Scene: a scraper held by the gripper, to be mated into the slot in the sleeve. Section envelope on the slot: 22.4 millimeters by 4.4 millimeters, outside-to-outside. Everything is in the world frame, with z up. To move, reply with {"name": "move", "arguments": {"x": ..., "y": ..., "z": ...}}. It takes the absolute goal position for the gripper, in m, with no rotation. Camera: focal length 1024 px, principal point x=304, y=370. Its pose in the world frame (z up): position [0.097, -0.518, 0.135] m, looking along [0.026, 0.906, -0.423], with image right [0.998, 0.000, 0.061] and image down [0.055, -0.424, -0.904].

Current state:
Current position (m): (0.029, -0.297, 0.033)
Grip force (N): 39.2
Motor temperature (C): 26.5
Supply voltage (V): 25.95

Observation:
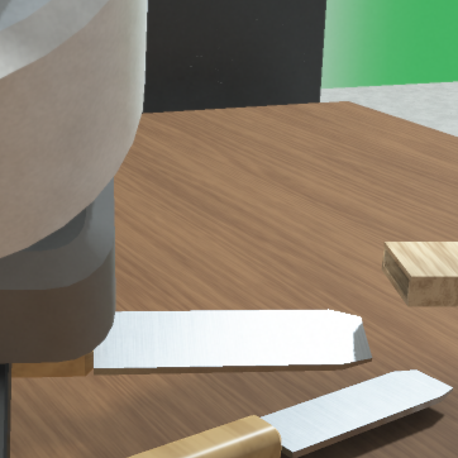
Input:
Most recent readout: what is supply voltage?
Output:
25.95 V
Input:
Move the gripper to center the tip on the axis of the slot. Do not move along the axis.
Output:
{"name": "move", "arguments": {"x": 0.029, "y": -0.296, "z": 0.050}}
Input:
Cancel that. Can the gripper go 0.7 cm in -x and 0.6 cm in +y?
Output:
{"name": "move", "arguments": {"x": 0.022, "y": -0.291, "z": 0.033}}
